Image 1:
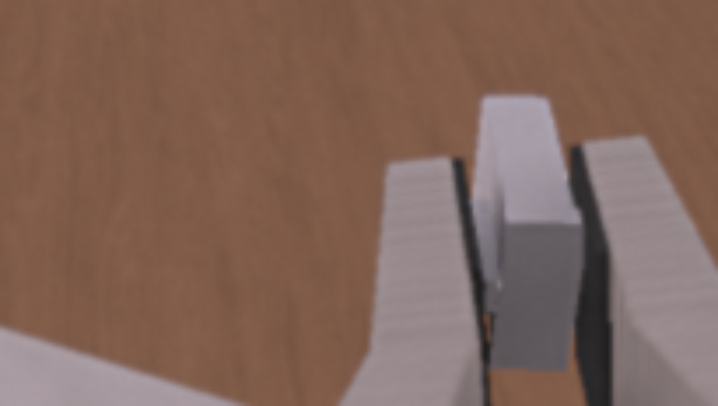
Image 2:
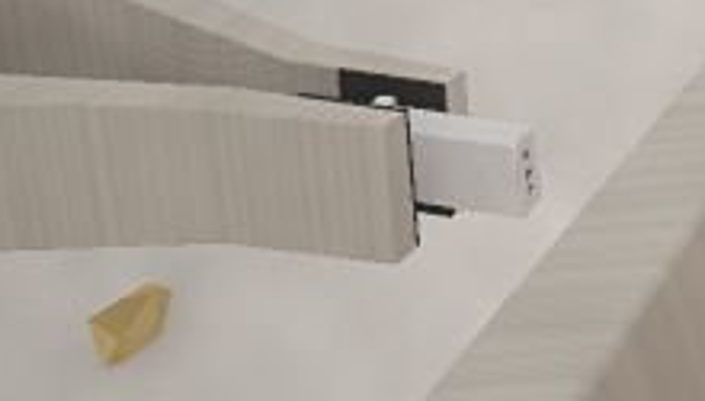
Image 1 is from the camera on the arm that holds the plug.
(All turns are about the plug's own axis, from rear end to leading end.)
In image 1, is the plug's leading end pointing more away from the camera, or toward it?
Away
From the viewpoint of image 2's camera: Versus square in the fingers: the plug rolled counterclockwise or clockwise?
Counterclockwise
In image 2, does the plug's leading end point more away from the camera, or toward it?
Toward
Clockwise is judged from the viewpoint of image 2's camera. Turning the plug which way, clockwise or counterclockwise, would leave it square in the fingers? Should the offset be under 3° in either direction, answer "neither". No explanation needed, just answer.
Clockwise
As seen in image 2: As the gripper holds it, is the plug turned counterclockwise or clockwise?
Counterclockwise
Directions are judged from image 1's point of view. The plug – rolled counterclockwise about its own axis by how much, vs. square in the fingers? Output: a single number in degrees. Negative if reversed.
-9
